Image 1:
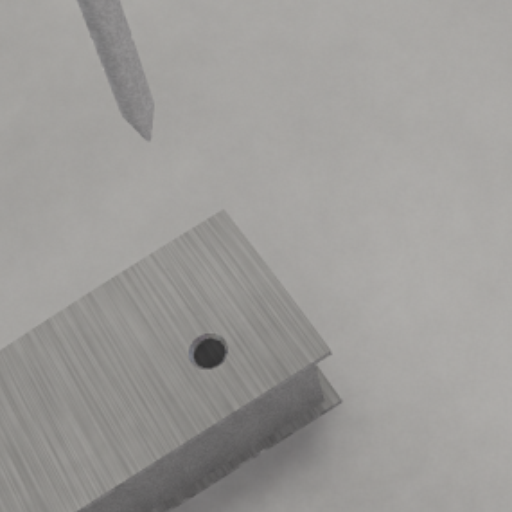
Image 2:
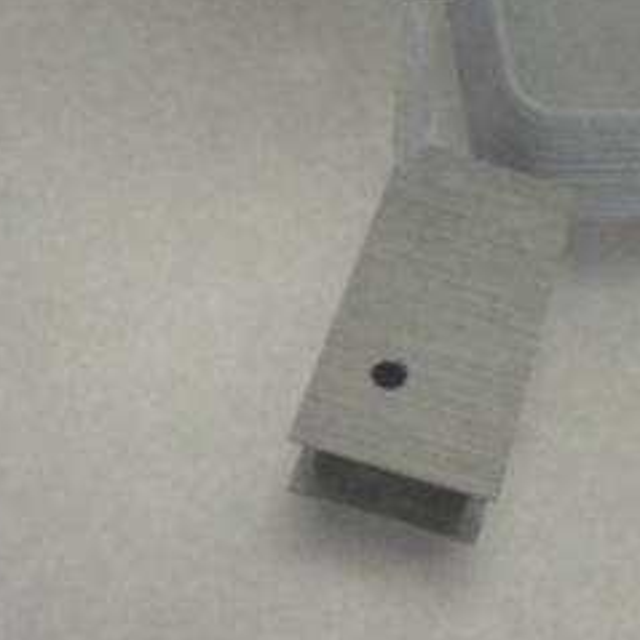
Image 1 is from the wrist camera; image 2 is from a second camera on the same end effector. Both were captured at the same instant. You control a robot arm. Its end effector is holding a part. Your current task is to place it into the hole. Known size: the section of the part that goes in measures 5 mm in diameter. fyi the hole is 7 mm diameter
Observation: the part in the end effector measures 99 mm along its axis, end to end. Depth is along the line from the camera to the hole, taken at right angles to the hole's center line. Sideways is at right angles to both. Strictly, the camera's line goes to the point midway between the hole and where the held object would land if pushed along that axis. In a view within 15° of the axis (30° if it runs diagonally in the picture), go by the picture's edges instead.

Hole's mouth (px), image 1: (208, 351)
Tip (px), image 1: (148, 140)
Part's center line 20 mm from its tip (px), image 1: (115, 45)
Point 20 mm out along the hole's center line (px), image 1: (185, 306)
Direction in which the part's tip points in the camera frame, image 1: [0.18, 0.33, 0.93]
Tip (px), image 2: (404, 175)
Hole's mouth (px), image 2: (388, 372)
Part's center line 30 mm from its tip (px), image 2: (421, 20)
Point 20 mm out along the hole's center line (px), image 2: (398, 322)
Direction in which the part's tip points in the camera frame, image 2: [-0.13, 0.45, 0.89]
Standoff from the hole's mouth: 68.5 mm
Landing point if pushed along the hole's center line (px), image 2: (369, 392)
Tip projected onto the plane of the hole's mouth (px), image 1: (237, 344)
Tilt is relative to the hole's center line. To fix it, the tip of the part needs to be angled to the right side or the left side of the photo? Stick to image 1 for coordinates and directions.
It needs to be angled to the right side.
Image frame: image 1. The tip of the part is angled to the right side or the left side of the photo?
It is angled to the left side.
